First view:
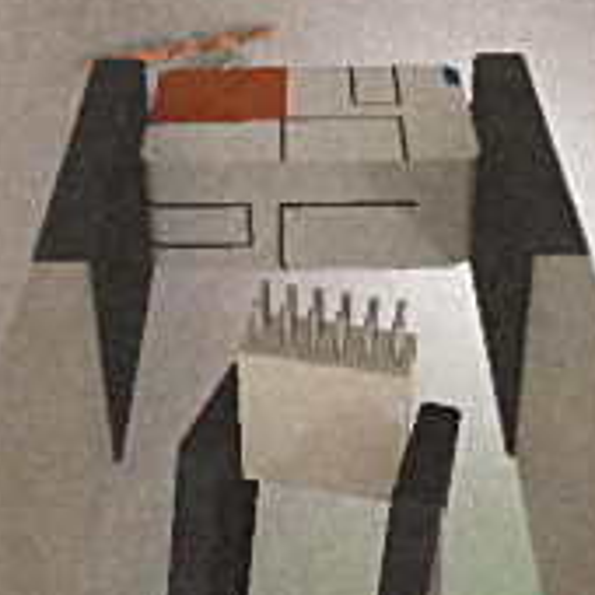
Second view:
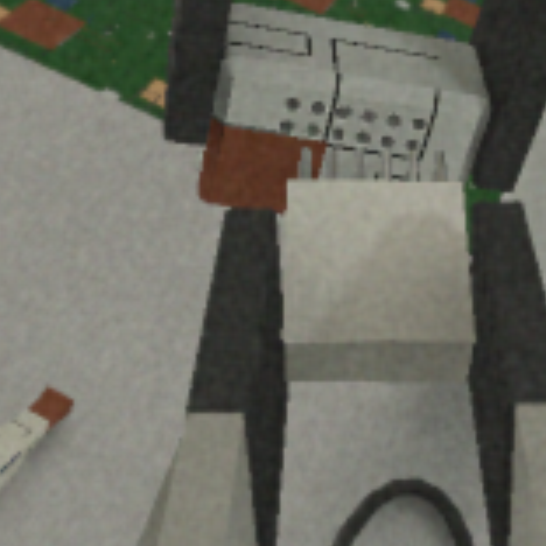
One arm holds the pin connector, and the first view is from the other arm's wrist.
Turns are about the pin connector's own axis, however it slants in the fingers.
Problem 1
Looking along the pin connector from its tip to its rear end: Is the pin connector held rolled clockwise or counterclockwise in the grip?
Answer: Counterclockwise
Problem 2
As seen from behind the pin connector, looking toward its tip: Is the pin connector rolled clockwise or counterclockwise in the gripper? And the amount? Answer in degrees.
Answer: Clockwise, 4 deg
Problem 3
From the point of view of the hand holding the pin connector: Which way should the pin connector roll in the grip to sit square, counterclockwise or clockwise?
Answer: Counterclockwise
